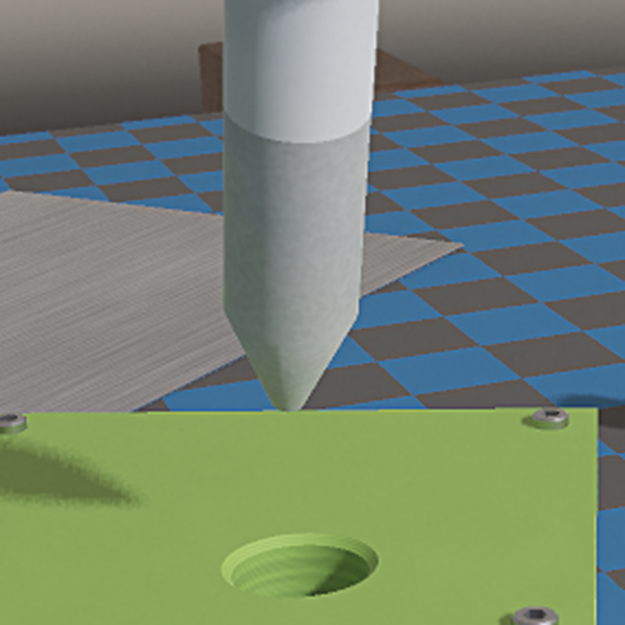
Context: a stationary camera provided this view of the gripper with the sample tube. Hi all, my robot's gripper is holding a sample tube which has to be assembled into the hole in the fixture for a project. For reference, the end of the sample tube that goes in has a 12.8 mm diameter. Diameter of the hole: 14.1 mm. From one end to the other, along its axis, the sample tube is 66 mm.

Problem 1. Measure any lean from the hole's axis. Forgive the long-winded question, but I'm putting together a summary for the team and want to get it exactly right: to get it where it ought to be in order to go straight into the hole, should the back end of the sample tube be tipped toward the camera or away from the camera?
Away
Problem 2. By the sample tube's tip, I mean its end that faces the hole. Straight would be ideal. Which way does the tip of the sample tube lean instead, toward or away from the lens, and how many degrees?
Away from the lens, 18.9°
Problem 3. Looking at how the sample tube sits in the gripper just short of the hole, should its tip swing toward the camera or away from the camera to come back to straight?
Its tip should swing 18.9° toward the camera.
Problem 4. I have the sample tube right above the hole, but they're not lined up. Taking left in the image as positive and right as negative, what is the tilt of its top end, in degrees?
-4.7°
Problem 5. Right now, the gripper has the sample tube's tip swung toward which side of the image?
Left
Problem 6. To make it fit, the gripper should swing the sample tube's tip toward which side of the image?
Right
